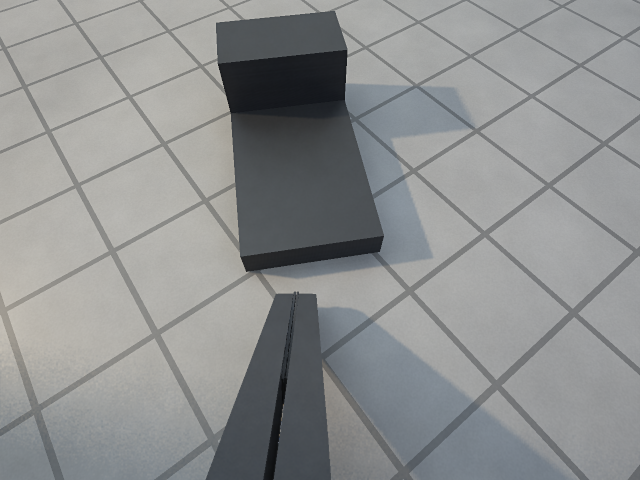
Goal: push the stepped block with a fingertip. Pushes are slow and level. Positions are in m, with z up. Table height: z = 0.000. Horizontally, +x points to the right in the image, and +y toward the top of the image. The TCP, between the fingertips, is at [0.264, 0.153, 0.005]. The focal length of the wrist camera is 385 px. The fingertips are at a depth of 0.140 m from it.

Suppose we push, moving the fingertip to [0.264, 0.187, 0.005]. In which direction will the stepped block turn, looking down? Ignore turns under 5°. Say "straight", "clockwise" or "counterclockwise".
straight

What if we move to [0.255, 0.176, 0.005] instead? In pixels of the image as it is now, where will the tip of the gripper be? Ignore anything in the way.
[275, 246]

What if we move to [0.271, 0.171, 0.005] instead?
[316, 257]

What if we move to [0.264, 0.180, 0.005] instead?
[298, 236]

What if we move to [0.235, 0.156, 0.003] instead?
[219, 297]

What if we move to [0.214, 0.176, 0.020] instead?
[157, 226]
